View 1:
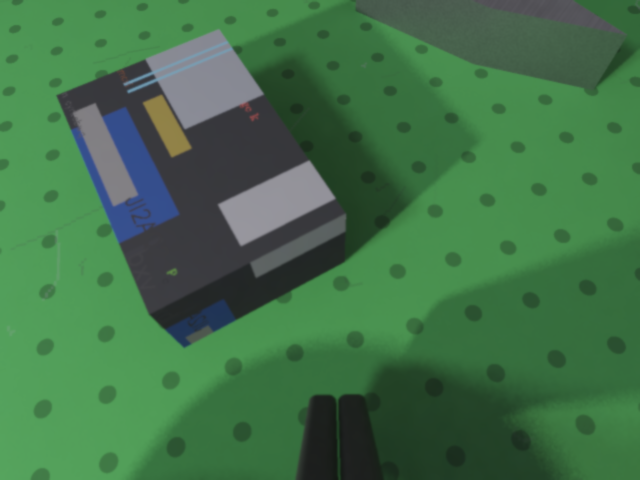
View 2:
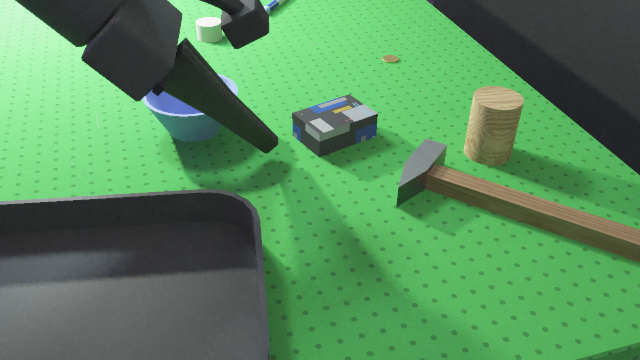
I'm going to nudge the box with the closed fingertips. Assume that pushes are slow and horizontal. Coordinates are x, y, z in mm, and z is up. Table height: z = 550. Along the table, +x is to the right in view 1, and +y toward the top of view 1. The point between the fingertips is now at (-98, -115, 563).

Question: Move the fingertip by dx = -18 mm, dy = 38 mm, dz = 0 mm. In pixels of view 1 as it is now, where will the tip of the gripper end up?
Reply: (259, 257)

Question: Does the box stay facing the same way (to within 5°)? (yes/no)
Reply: yes
